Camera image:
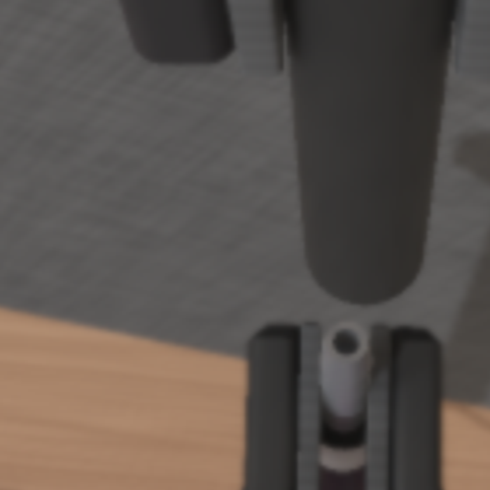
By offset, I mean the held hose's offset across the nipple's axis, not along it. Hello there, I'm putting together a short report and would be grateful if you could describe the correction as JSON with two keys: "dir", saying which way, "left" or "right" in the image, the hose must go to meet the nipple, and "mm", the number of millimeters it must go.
{"dir": "left", "mm": 1.1}

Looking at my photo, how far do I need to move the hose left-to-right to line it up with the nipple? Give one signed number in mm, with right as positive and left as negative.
-1.1 mm

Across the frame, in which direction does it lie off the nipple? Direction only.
right

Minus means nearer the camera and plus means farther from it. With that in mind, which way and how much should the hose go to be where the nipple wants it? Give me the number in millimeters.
+0.7 mm

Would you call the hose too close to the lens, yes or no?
Yes

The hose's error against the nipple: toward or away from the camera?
Toward
